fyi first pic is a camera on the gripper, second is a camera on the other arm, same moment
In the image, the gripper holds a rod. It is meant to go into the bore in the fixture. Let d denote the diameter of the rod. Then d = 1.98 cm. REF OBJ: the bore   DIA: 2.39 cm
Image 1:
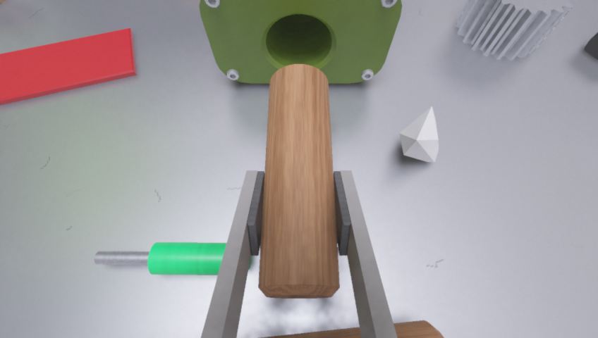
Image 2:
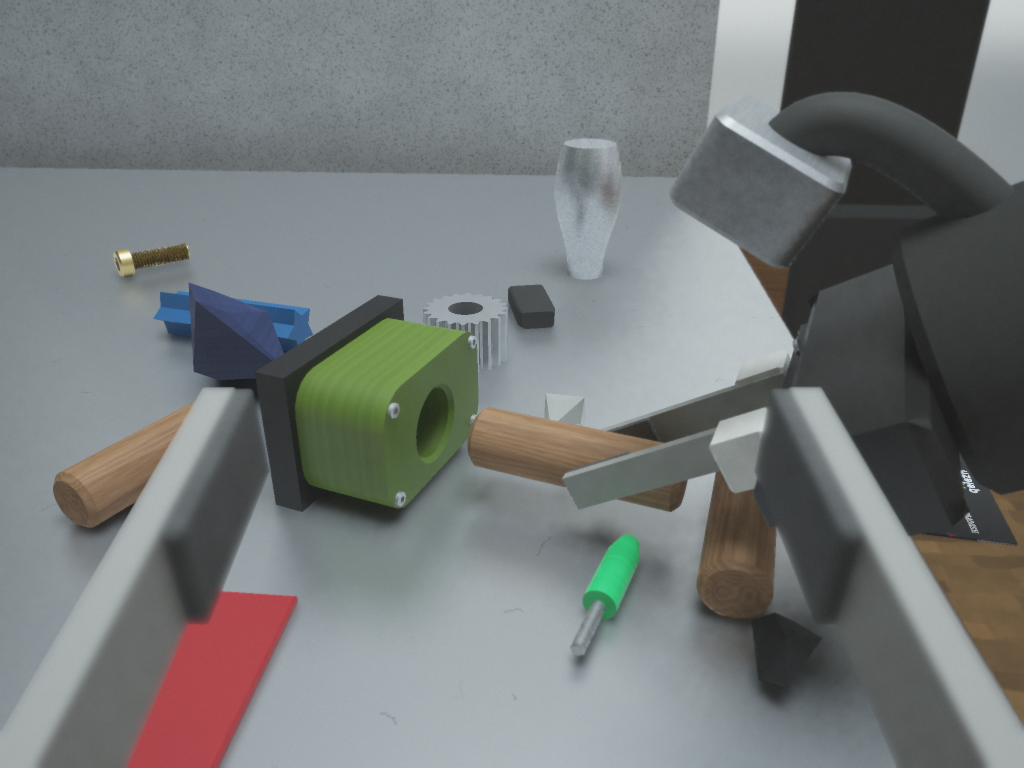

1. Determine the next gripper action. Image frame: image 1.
It's lined up and straight, so slide it straight in.
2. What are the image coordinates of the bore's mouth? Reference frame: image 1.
[298, 46]
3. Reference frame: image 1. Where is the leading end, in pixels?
[298, 81]
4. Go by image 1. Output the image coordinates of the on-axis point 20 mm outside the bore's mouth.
[298, 90]
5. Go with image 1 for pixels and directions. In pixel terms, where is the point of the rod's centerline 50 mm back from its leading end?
[298, 225]
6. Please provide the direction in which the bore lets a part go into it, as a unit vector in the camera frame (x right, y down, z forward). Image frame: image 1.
[0.00, -0.90, 0.44]
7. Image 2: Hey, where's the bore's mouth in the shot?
[436, 423]
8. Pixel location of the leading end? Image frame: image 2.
[477, 435]
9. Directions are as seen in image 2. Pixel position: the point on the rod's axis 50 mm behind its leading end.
[626, 468]
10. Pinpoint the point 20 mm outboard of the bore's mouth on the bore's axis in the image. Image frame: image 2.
[491, 435]
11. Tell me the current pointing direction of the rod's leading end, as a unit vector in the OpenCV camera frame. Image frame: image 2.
[-0.92, -0.18, 0.35]
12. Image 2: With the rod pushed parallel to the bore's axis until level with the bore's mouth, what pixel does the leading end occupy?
[436, 426]
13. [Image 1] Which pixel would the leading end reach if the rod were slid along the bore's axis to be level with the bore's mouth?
[298, 49]
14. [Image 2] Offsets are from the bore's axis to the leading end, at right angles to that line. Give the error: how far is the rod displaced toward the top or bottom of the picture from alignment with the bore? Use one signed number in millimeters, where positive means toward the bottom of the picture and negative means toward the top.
+0.9 mm
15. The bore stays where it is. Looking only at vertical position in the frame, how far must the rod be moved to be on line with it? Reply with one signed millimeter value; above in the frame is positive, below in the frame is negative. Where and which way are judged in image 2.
+0.9 mm
